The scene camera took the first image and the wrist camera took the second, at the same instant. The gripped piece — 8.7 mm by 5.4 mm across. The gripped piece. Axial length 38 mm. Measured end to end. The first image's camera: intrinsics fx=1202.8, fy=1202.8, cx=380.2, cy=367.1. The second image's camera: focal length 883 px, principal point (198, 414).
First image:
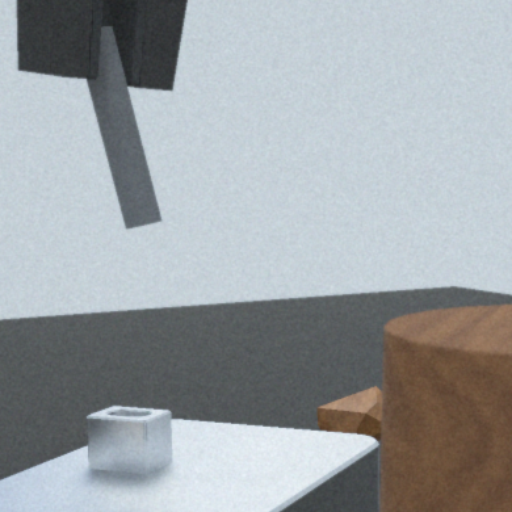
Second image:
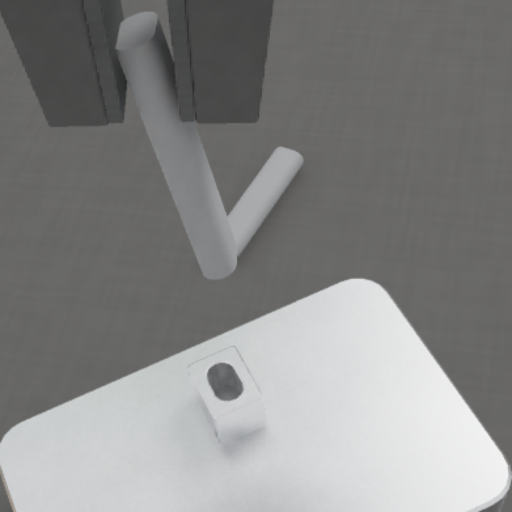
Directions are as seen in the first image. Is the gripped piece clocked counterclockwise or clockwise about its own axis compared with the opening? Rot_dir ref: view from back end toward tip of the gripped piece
Clockwise
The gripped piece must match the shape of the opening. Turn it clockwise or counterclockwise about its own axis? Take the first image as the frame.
Counterclockwise
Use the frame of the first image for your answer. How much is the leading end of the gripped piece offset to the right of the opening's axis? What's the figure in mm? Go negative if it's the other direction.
4.2
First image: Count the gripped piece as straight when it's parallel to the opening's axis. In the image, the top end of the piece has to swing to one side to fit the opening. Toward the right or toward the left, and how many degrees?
Toward the right, 12.6°
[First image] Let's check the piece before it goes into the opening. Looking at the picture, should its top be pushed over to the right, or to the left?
Right
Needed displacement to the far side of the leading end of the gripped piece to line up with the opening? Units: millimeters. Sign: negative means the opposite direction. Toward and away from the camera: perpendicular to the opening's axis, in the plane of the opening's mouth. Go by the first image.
-0.7
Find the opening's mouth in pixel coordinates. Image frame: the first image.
(129, 413)
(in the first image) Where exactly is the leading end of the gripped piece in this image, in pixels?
(144, 225)
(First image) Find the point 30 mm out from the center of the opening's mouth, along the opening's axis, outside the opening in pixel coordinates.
(123, 263)
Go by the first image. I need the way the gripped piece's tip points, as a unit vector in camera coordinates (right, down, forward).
[0.22, 0.96, 0.17]
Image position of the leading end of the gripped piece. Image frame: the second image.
(220, 260)
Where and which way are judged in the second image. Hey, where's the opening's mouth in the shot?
(224, 380)
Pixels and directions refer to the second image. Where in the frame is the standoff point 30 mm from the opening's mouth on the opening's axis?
(202, 282)
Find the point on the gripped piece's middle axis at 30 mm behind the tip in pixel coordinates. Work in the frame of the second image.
(156, 86)
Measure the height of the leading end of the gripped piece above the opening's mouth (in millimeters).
37.4 mm
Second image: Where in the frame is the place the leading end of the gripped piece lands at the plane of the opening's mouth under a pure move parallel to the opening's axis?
(244, 387)
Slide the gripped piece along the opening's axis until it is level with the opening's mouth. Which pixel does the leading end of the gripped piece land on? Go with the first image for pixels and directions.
(150, 411)
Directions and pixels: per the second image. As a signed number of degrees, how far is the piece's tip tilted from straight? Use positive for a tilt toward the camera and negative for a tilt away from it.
+10.7°
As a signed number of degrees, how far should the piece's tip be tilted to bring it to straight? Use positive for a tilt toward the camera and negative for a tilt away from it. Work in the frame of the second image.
-10.7°
